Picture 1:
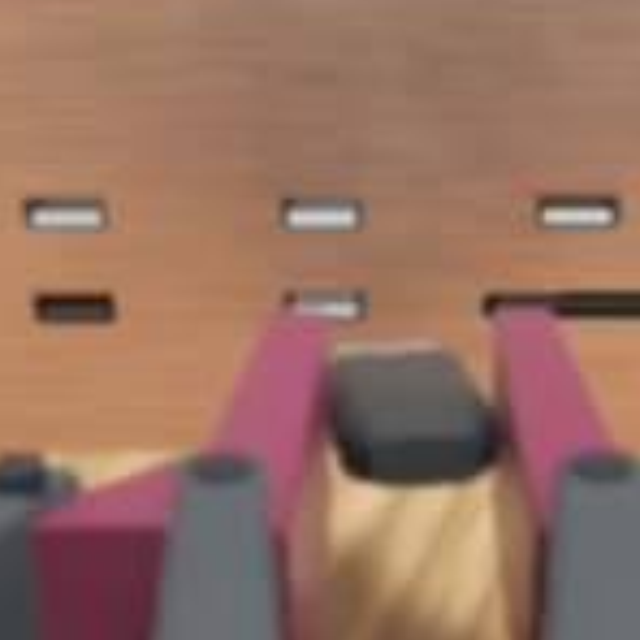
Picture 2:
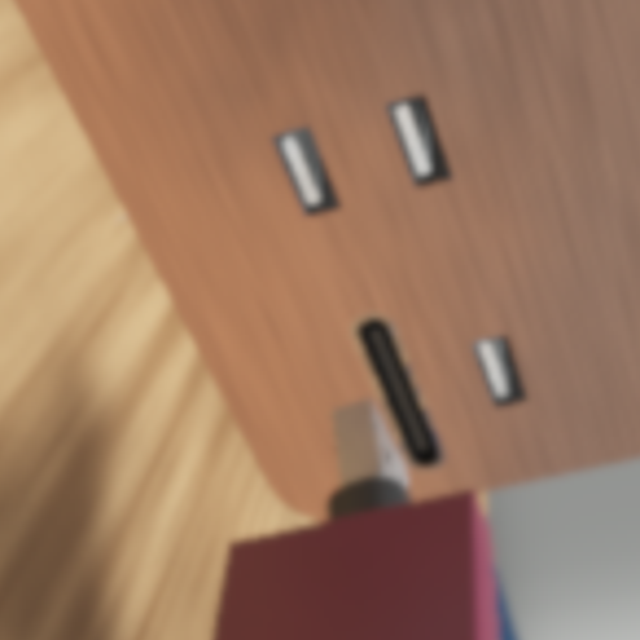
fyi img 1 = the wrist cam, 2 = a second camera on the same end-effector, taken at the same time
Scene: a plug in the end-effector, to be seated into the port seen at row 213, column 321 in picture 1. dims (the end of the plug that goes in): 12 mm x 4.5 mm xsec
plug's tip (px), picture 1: (385,360)
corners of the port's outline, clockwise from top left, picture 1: (278,196), (363,196), (363,229), (280,229)
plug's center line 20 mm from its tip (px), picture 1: (402,403)
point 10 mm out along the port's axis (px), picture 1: (317,230)
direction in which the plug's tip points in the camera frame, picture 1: [-0.11, -0.27, 0.96]
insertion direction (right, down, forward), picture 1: [0.00, -0.38, 0.93]
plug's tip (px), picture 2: (368,438)
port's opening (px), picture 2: (420,142)
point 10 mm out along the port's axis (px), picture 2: (420,186)
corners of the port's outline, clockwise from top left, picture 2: (384,104), (424,92), (454,179), (415,189)
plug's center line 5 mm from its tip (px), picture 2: (374,473)
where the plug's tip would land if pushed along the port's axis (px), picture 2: (376,226)
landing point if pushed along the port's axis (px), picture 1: (389,270)
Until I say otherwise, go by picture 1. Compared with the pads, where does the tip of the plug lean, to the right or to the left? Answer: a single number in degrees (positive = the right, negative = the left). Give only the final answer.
-6
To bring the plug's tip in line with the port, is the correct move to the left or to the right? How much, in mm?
11.4 mm left
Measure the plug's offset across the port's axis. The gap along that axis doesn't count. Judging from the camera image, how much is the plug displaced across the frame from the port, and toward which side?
11.4 mm toward the right
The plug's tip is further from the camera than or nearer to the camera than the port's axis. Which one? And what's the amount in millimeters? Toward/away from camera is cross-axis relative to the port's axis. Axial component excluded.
7.3 mm further
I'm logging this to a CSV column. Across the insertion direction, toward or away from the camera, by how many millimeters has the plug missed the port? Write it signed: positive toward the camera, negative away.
-7.3
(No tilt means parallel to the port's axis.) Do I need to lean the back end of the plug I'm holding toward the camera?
No.
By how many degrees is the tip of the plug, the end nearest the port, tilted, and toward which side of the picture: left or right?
5° to the left
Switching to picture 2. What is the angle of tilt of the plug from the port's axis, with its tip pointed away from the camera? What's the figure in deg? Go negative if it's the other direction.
-4
